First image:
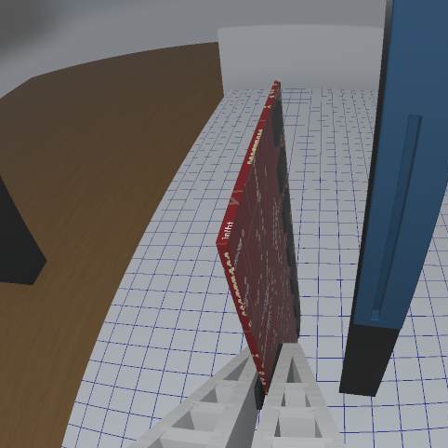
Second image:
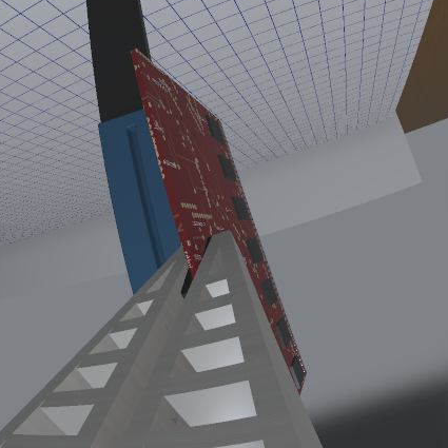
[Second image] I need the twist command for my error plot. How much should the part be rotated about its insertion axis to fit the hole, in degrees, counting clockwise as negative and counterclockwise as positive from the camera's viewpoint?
-2°
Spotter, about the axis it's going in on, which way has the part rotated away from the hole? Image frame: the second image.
Counterclockwise
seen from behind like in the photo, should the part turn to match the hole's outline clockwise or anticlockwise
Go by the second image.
clockwise
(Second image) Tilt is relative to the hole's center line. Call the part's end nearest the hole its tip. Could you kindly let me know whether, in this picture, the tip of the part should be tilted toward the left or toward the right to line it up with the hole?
The tip should be tilted toward the left.
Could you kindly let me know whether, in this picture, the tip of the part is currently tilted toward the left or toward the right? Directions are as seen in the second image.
The tip is tilted toward the right.
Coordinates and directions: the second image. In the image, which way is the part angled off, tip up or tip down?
Tip up
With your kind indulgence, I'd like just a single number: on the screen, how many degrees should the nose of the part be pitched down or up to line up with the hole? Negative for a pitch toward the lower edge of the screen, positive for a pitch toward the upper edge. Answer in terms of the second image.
-3°
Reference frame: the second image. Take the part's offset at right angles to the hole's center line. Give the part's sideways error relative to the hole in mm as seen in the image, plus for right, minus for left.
+38.9 mm
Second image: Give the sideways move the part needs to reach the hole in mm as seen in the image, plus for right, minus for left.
-38.9 mm
